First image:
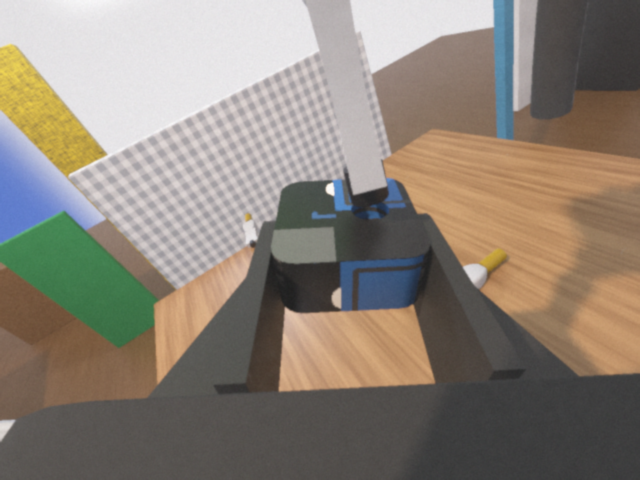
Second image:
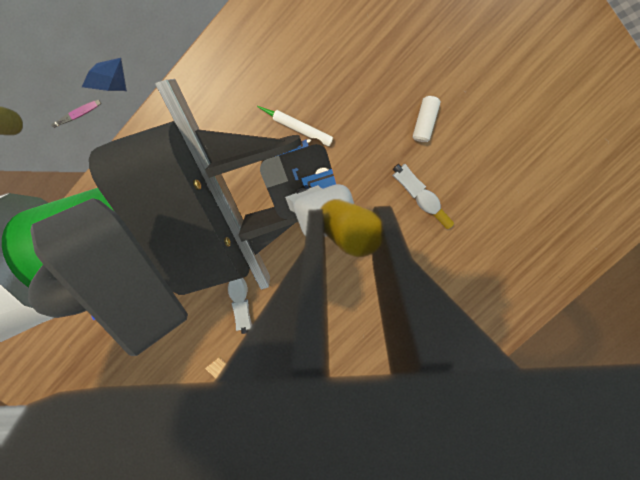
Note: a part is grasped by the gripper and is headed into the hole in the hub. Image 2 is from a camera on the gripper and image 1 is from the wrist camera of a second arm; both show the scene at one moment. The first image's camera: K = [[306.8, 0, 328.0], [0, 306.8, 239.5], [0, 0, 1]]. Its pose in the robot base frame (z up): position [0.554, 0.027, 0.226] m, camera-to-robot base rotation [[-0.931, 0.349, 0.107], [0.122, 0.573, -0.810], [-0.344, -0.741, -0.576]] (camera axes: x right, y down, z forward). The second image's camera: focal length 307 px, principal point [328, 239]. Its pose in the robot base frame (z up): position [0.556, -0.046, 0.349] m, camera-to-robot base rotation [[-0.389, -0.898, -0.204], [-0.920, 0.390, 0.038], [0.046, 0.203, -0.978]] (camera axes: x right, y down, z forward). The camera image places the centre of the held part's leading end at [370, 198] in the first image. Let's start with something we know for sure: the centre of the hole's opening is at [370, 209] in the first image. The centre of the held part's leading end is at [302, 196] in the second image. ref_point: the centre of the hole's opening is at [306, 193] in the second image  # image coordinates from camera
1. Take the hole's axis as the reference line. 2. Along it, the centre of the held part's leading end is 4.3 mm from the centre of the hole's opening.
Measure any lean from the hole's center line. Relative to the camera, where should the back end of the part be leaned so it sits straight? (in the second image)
Away from the camera
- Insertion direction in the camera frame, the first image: [0.04, 0.78, 0.62]
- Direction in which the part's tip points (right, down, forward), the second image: [-0.23, -0.23, 0.95]
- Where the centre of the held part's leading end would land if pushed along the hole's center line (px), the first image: [369, 213]
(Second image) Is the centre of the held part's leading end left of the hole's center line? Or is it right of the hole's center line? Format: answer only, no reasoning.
Left
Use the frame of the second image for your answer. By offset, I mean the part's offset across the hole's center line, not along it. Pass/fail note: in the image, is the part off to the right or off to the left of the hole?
Off to the left
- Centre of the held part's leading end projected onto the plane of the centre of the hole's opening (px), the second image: [302, 193]
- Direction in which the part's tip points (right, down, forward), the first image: [0.27, 0.85, 0.45]
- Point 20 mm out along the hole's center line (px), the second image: [308, 208]
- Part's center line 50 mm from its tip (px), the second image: [322, 209]
